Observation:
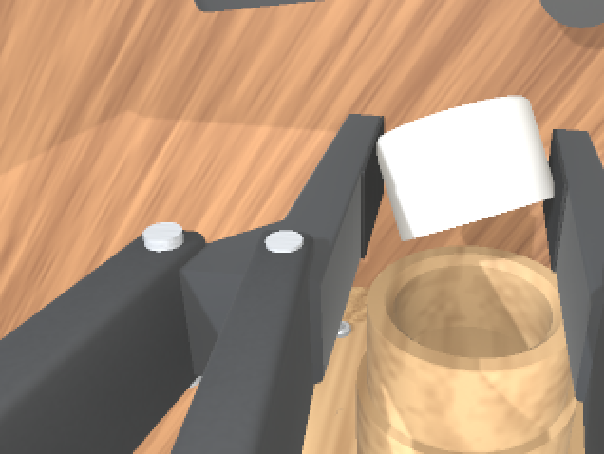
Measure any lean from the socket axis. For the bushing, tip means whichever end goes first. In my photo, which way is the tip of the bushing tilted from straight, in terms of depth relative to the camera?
Toward the camera
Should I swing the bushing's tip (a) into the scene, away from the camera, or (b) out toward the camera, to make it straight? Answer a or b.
a
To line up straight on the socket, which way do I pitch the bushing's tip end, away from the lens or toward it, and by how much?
Away from the lens, 27°
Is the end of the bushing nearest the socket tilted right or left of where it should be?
right
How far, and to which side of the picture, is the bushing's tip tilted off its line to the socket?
21° to the right
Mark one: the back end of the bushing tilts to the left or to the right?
left
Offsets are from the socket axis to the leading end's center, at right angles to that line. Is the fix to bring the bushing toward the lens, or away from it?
Toward the lens, 4 mm.
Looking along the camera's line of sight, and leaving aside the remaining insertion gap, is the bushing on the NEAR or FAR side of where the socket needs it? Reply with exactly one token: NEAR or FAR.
FAR
